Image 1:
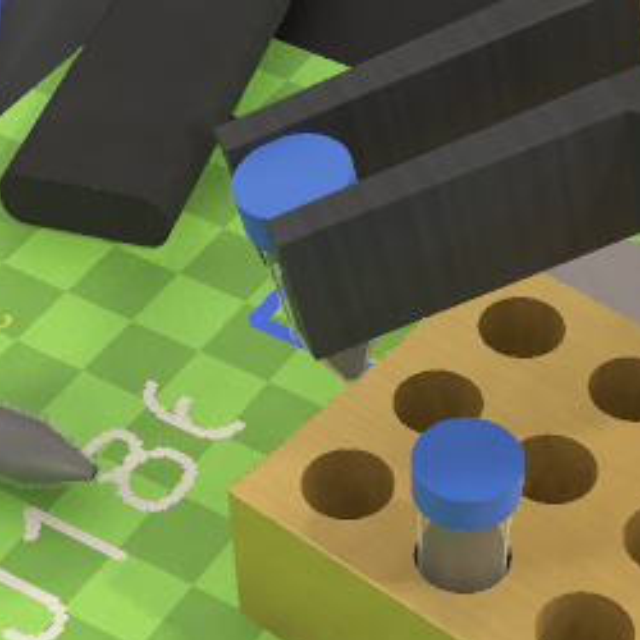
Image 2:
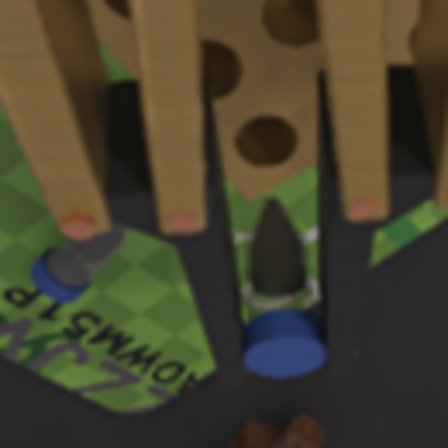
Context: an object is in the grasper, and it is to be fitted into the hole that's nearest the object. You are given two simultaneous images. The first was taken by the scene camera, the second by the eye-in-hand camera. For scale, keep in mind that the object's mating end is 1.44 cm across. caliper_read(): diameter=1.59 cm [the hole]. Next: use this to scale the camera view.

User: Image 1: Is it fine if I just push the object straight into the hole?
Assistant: Not yet. Swing the object's tail end 11.4 deg to the right, pivoting on its tip. Shift the object 1.4 mm to the left and 1.4 mm nearer to the camera. Then push it straight in.
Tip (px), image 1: (354, 376)
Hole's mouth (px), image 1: (348, 483)
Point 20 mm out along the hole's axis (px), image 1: (345, 399)
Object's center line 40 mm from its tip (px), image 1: (293, 181)
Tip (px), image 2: (272, 199)
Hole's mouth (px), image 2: (266, 142)
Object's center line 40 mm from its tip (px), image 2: (285, 352)
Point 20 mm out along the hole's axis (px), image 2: (275, 194)
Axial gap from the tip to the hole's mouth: 23.8 mm
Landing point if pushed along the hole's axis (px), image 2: (262, 136)
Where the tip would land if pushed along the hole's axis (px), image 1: (355, 477)
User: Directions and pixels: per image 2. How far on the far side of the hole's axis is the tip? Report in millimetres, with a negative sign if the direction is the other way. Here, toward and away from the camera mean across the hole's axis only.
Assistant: -1.8
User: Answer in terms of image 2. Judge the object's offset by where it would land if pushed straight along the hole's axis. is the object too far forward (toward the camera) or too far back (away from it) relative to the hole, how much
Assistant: too far forward, 1.8 mm
